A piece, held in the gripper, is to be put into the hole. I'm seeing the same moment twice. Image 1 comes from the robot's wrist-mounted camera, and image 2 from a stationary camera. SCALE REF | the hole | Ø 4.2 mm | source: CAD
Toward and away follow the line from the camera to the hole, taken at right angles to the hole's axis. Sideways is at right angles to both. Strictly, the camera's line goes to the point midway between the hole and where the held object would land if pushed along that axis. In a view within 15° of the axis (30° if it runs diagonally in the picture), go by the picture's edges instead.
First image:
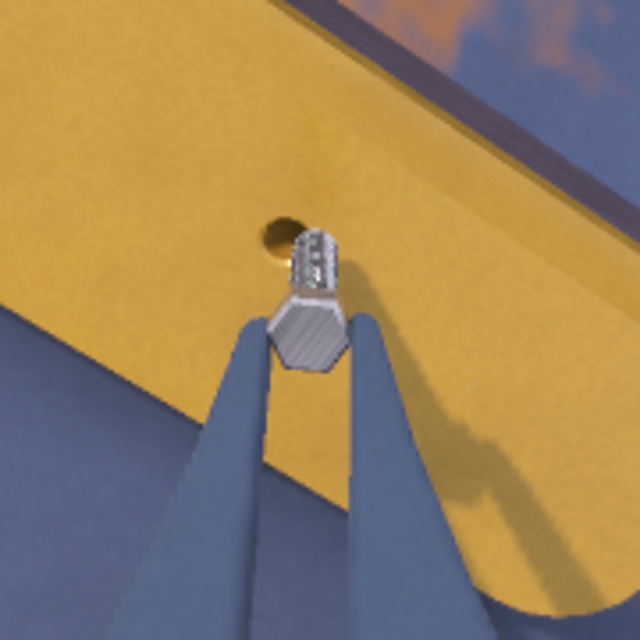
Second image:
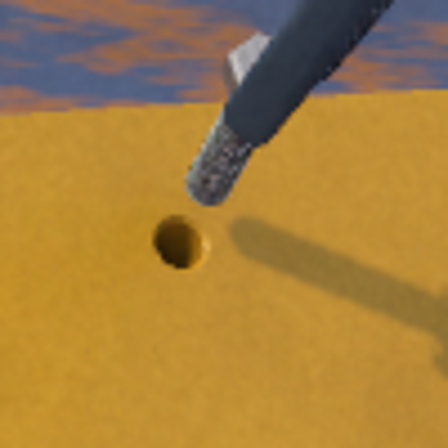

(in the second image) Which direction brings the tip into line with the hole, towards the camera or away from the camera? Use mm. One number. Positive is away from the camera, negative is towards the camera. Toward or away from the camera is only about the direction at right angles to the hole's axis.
-3

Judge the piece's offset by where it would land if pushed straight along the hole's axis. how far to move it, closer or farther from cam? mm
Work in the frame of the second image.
closer, 3 mm

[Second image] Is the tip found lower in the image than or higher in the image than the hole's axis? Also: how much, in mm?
higher, 2 mm

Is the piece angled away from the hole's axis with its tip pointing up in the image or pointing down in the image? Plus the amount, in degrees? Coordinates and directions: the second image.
down, 9.2°

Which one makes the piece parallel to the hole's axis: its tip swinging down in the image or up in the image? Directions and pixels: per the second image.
up
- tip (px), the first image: [315, 249]
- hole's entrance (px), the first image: [286, 242]
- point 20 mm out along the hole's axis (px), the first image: [265, 367]
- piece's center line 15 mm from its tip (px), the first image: [310, 318]
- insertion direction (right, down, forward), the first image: [0.06, -0.62, 0.79]
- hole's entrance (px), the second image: [181, 243]
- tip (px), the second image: [206, 187]
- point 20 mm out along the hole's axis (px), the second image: [271, 155]
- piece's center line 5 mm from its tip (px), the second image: [223, 156]
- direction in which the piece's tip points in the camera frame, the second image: [-0.27, 0.42, 0.86]
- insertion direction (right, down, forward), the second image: [-0.36, 0.28, 0.89]
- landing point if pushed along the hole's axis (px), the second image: [187, 205]
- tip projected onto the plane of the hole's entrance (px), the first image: [319, 224]
